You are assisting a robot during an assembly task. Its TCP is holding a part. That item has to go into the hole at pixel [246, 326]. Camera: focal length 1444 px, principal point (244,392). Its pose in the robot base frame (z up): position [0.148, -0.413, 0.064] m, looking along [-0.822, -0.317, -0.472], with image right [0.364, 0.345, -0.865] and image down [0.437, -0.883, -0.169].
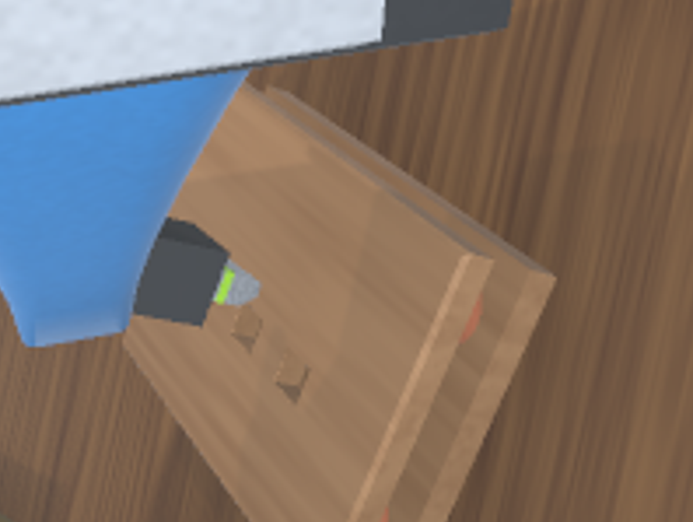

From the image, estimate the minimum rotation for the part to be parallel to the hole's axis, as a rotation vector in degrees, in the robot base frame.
[1, -8, 0]

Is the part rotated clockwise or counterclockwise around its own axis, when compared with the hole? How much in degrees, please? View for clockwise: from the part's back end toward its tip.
Unclear from this view: somewhere between 28.0 degrees clockwise and 6.0 degrees counterclockwise. I'd look again from closer, or from another side.

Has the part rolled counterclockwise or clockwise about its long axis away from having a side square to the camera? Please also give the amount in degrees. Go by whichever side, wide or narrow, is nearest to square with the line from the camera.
Can't tell exactly from this view: somewhere between 43.0 degrees clockwise and 8.0 degrees clockwise. A closer look or another angle would help.

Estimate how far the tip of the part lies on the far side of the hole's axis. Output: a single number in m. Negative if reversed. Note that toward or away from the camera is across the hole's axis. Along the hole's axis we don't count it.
-0.0046

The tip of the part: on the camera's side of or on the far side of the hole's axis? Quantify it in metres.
0.0046 m to the camera's side

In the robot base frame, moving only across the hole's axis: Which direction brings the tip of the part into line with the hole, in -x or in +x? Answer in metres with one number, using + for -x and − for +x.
+0.0034

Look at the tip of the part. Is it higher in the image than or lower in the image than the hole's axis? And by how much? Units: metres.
0.0034 m higher

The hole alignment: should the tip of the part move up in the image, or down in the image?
Down

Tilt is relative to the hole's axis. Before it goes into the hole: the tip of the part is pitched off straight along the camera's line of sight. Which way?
Away from the lens

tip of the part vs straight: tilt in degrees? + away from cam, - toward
+7.4°

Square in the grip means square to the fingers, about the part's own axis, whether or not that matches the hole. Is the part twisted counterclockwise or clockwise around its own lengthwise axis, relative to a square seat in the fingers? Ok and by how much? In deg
Can't tell exactly from this view: somewhere between 16.0 degrees counterclockwise and 50.0 degrees counterclockwise. I'd look again from closer, or from another side.

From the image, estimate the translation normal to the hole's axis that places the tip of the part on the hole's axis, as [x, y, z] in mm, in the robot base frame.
[-3.4, -4.6, 0.0]
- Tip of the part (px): (254,286)
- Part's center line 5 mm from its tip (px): (202,275)
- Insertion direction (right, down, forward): [0.87, 0.17, 0.47]
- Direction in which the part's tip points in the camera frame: [0.81, 0.12, 0.58]
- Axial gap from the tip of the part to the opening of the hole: 0.0026 m
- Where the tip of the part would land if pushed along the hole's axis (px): (281,292)
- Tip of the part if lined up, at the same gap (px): (219,321)
